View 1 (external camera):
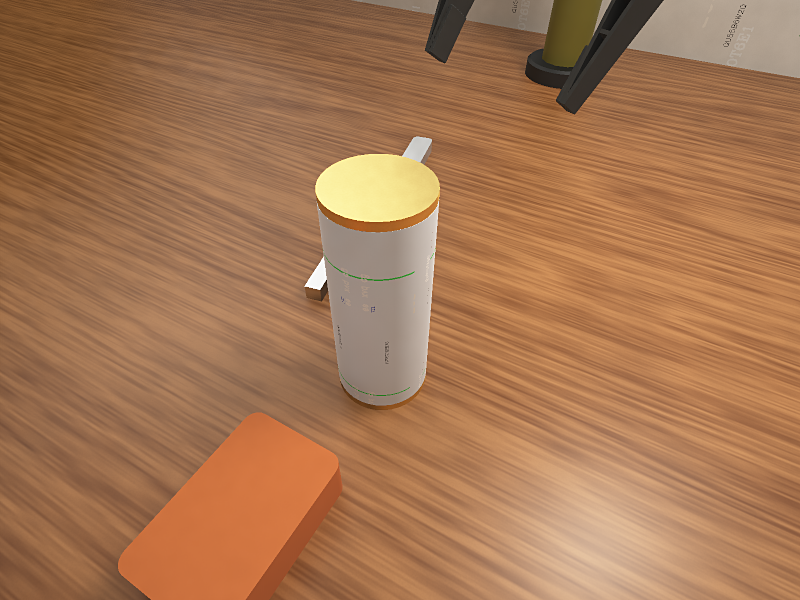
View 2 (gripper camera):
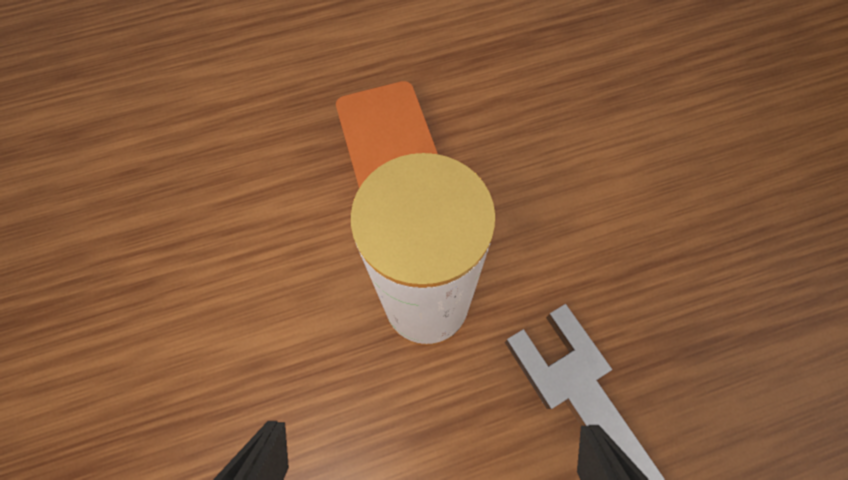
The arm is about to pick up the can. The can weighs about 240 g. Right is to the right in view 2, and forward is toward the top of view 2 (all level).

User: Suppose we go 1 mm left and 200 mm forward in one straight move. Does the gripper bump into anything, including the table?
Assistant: No
